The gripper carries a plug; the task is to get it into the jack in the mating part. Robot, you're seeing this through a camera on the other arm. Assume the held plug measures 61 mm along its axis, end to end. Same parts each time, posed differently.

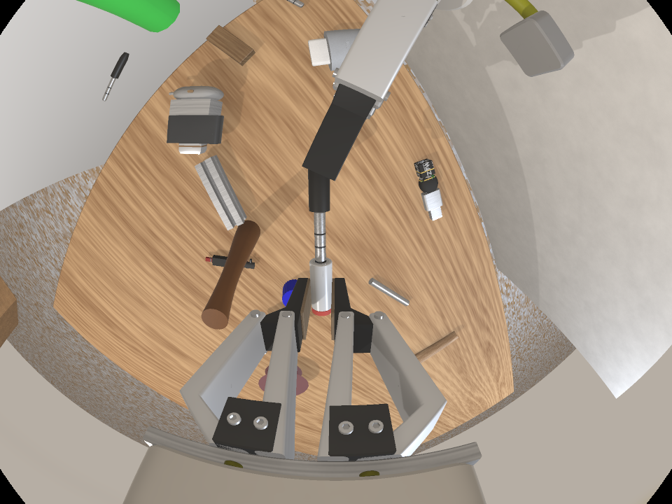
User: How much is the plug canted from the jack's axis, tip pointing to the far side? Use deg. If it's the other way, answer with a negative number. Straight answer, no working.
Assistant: 0
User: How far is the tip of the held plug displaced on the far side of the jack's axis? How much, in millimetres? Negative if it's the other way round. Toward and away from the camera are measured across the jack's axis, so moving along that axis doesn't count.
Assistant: 0
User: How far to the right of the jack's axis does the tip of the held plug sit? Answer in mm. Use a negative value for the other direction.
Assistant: 0
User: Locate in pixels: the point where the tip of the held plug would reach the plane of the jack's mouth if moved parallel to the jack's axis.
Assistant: [320, 261]
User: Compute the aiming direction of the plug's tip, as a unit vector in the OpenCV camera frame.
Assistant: [0.00, 0.93, 0.37]
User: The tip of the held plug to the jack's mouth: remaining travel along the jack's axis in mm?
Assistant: 0 mm

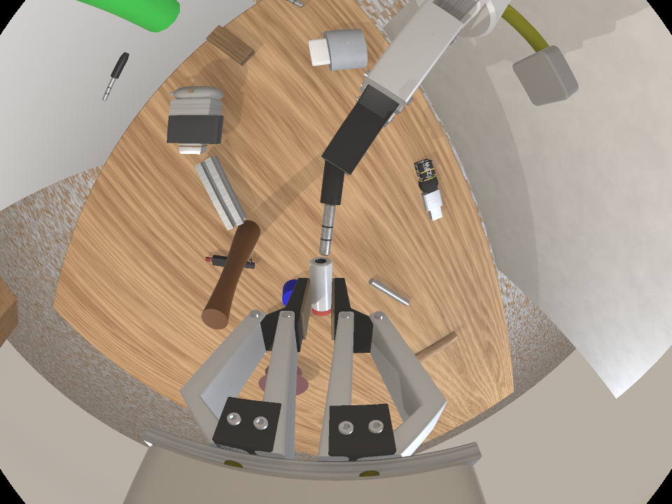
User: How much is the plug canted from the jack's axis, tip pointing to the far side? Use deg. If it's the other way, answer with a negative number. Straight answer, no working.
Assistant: -4
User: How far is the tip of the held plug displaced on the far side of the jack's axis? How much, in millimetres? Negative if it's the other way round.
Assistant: +2
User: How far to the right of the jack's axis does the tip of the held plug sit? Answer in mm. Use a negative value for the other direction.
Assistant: +2
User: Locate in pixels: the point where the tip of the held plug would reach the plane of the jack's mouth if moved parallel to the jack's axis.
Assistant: [324, 259]
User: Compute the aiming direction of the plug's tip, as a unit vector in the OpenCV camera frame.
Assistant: [-0.12, 0.95, 0.29]
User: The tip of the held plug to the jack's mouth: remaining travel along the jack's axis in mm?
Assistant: 3 mm

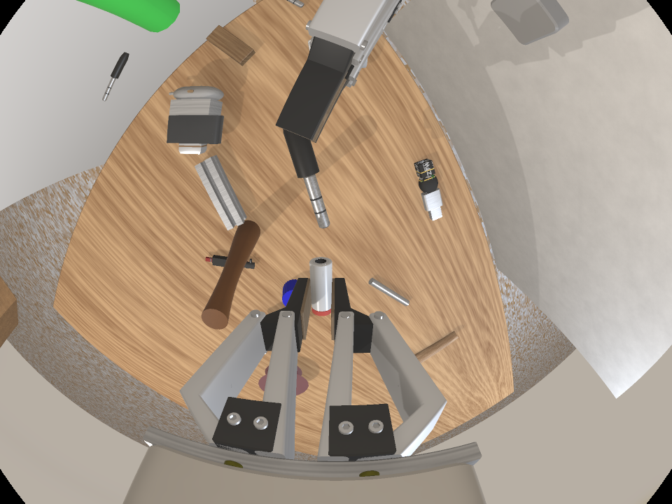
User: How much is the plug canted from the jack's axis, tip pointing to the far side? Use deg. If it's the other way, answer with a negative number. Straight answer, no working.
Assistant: +7
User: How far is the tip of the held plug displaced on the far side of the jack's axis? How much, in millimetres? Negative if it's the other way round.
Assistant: -3
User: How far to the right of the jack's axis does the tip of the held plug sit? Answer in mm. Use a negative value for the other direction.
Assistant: +3
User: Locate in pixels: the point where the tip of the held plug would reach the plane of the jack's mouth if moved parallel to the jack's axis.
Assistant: [325, 262]
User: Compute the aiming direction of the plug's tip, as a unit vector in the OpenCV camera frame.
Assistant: [0.26, 0.84, 0.48]
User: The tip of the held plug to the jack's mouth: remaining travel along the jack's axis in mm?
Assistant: 22 mm

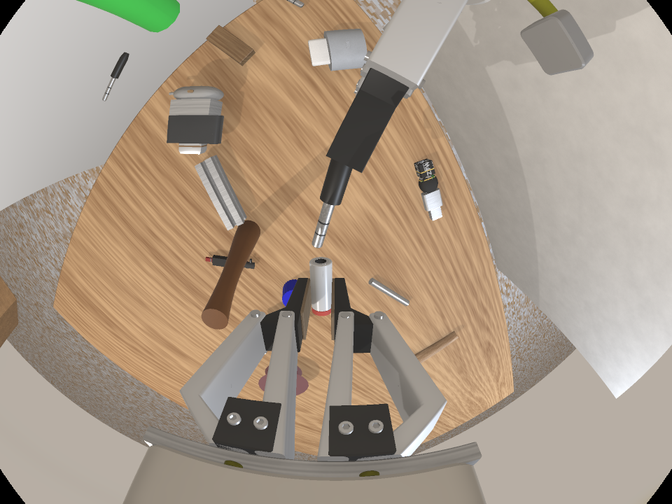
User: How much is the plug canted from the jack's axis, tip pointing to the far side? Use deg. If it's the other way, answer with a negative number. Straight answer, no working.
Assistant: +15
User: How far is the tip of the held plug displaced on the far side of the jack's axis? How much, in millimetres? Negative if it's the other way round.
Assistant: +3
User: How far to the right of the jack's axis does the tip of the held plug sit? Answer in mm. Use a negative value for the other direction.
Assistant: -2
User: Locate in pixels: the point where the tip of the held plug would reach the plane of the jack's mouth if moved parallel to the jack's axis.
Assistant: [317, 259]
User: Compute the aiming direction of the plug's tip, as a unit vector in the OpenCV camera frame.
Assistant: [-0.28, 0.78, 0.56]
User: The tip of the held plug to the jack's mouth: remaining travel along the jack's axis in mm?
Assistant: 8 mm

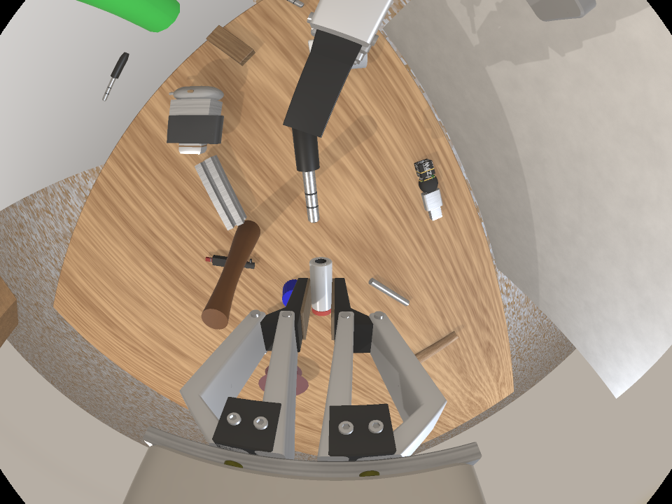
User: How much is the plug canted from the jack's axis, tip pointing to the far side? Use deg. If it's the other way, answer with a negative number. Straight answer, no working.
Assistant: +13
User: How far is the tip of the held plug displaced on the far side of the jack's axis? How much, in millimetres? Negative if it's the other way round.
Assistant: 0
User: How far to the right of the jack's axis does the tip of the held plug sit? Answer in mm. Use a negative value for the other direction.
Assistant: -3
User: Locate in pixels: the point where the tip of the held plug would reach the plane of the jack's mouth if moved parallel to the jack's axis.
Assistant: [315, 261]
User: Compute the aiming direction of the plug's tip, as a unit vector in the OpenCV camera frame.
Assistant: [0.06, 0.81, 0.58]
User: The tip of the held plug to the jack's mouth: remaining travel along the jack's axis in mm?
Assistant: 24 mm

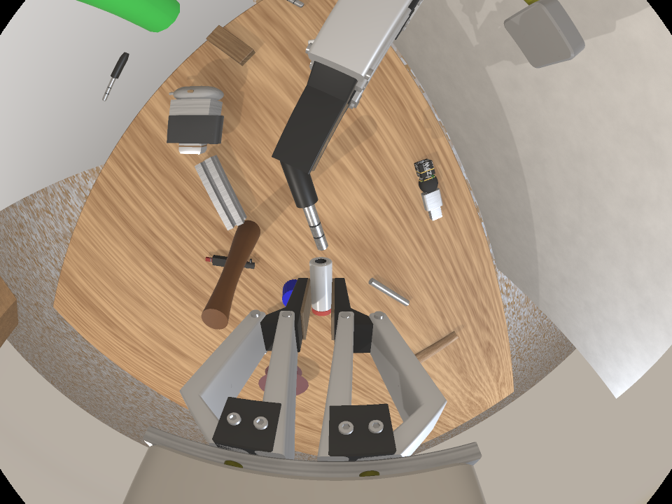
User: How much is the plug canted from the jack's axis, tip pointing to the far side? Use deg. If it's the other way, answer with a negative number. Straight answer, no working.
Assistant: +16
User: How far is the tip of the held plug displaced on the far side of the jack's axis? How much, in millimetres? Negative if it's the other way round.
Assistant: -1
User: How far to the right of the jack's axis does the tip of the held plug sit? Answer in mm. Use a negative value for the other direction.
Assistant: +2
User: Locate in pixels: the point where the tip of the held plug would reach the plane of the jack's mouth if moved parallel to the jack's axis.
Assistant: [323, 261]
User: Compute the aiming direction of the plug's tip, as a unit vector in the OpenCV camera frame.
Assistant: [0.24, 0.76, 0.61]
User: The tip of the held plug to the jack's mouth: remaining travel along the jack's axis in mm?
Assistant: 9 mm
